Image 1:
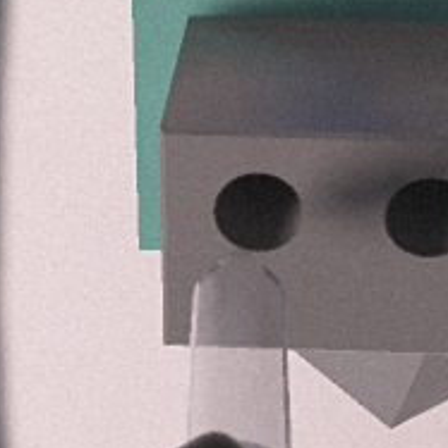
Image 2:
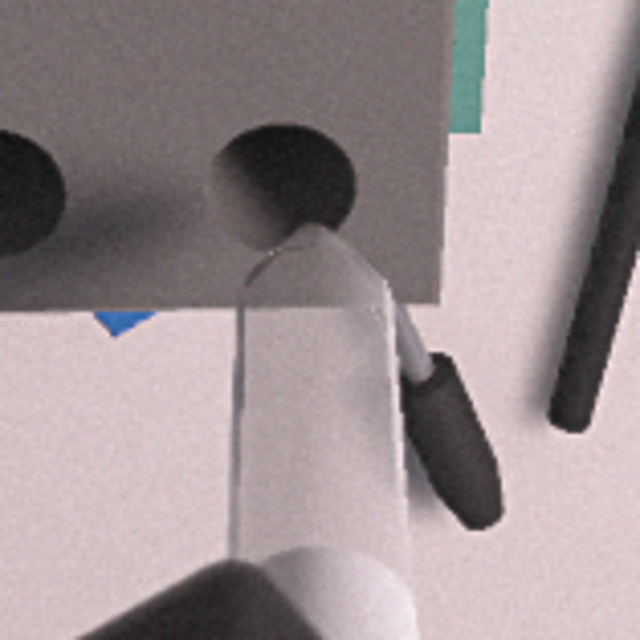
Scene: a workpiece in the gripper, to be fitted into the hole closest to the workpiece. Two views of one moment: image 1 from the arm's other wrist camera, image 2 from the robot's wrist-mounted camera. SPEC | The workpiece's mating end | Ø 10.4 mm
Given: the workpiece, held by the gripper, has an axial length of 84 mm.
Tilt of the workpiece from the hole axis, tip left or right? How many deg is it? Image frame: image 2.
3° right
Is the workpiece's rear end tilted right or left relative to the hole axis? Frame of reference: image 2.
Left
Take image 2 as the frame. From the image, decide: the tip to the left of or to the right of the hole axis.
Right
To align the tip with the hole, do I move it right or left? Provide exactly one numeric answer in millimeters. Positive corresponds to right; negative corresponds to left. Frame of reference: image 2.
-1.9
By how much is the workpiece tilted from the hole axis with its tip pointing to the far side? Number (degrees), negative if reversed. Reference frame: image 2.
2
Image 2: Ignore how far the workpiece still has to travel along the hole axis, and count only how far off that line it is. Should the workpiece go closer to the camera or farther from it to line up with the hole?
Farther
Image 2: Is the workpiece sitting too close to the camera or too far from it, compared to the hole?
Too close
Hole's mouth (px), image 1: (258,212)
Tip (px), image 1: (239,257)
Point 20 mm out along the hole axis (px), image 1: (250,295)
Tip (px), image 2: (312,239)
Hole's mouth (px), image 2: (280,189)
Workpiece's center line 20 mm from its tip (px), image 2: (315,402)
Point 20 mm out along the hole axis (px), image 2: (295,345)
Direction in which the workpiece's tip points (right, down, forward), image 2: [0.01, -0.48, 0.88]
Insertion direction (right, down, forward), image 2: [-0.04, -0.50, 0.86]
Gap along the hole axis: 9.1 mm
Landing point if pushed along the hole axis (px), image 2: (305,172)
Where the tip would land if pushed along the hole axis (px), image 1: (243,222)
